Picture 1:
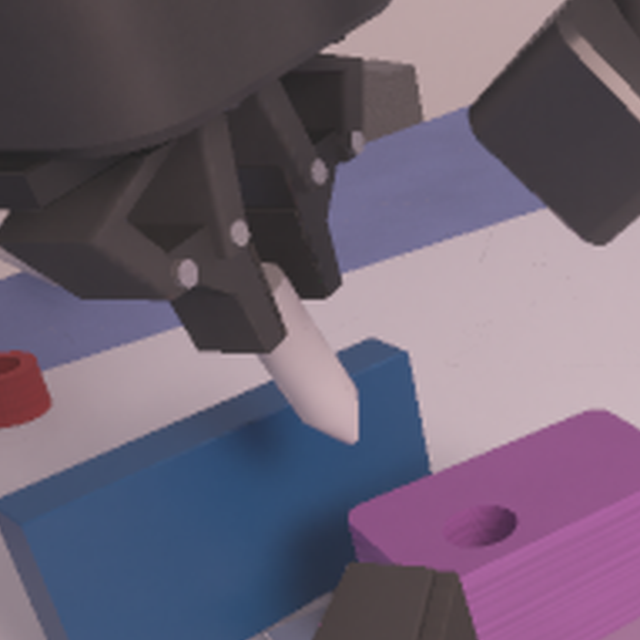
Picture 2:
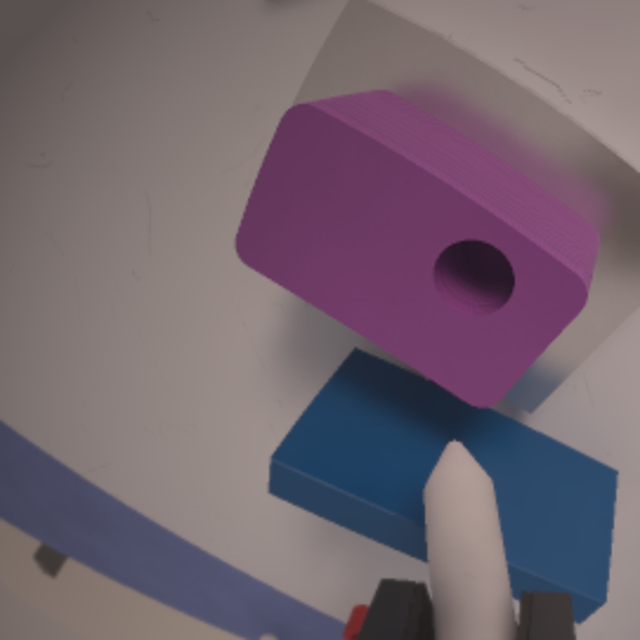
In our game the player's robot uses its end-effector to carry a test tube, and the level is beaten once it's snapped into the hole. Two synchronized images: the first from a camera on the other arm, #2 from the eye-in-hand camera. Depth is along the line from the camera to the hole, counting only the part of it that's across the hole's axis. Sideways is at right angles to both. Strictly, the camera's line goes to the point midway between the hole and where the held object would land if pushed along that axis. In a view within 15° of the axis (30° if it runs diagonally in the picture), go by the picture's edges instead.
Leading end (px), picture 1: [351, 438]
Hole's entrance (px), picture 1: [480, 525]
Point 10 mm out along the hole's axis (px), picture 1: [473, 488]
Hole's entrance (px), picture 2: [473, 278]
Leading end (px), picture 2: [454, 446]
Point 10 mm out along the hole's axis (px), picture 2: [458, 298]
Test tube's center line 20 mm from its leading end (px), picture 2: [462, 526]
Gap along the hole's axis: 19.8 mm
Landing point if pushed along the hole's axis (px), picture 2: [478, 391]
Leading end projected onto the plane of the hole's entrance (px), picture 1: [368, 512]

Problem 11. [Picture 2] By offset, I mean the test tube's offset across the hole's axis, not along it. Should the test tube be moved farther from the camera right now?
No
